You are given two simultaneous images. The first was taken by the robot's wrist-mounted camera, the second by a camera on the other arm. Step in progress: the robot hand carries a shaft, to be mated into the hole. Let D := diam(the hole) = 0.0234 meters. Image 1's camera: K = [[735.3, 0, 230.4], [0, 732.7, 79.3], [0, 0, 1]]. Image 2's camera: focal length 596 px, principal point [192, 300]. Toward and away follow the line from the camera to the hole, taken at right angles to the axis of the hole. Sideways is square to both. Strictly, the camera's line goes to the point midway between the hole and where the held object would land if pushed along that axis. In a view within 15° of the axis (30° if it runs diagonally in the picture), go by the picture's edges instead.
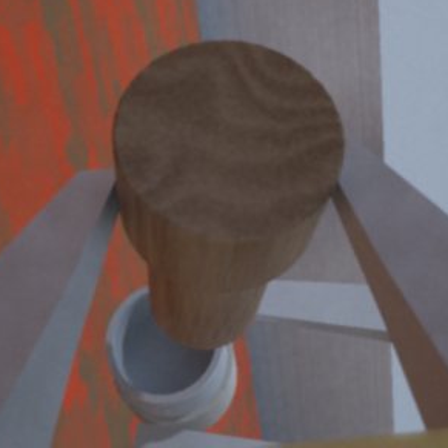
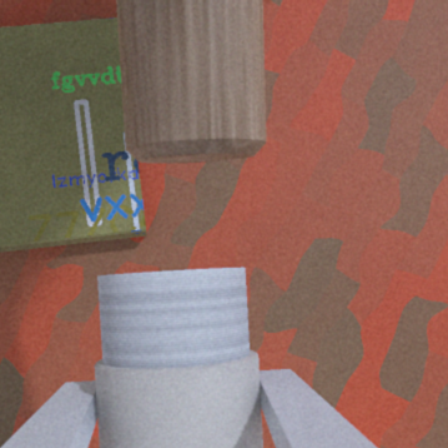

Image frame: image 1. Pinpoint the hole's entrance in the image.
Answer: [164, 339]
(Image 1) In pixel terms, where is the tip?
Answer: [204, 294]
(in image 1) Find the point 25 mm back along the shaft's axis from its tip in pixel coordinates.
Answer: [211, 250]
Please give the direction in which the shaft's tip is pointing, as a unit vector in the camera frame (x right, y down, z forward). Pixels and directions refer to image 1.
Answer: [-0.08, 0.56, 0.82]
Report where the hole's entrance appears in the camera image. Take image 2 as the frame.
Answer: [171, 271]
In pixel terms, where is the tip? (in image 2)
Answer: [196, 158]
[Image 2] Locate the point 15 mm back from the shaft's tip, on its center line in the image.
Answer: [192, 61]
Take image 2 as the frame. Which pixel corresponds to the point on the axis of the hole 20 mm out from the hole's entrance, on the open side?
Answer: [165, 160]
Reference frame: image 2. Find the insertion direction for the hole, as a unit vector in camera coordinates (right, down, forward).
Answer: [0.06, 1.00, 0.03]
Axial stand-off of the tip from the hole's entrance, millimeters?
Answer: 18.0 mm
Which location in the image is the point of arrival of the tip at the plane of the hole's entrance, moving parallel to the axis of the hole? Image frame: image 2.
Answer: [202, 269]
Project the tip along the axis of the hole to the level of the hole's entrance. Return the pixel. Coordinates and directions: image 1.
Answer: [210, 320]
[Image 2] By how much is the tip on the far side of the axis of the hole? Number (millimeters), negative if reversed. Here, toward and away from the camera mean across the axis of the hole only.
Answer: -9.7
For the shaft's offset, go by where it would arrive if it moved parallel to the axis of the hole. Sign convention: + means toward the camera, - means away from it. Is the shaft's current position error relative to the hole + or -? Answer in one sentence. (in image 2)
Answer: The error is +.
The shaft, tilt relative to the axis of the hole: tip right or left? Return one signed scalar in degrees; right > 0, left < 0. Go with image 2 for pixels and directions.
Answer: -1
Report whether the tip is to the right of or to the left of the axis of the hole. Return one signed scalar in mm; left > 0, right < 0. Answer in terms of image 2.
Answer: -5.3
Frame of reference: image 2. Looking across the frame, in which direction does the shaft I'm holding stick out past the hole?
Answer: To the right.
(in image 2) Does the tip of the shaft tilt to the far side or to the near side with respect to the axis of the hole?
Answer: far side
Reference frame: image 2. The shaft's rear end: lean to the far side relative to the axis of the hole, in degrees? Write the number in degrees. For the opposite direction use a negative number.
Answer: -7
